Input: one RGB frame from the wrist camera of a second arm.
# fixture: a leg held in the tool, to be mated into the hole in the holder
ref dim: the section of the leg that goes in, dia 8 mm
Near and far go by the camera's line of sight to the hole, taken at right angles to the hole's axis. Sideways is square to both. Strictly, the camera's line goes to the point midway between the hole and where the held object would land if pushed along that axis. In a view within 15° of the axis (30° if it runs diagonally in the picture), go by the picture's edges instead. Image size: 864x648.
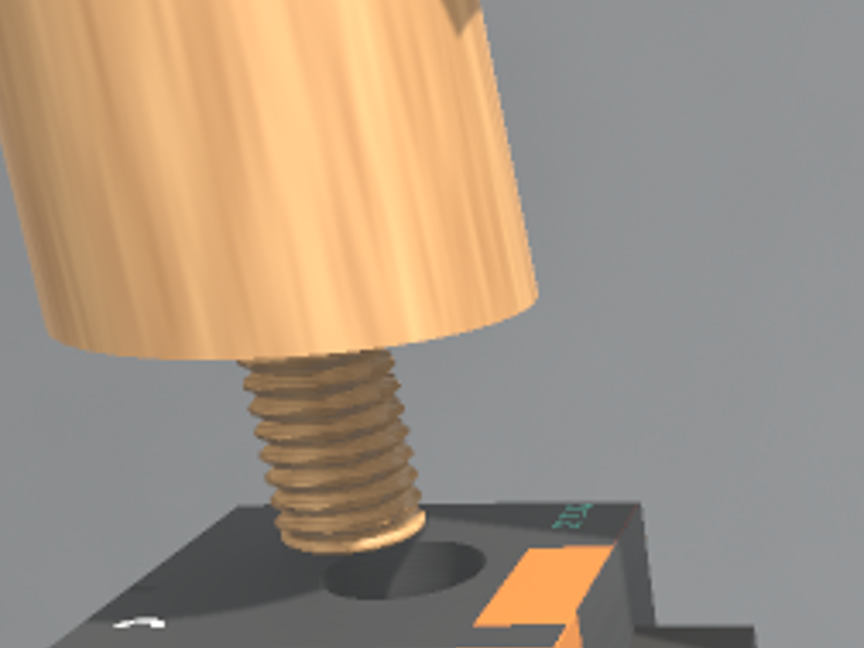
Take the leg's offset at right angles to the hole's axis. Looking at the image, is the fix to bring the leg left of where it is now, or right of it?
The fix is to bring it right.
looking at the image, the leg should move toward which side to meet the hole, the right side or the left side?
the right side
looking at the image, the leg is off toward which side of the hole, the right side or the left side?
the left side
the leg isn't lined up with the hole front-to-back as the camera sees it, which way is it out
back, away from the camera
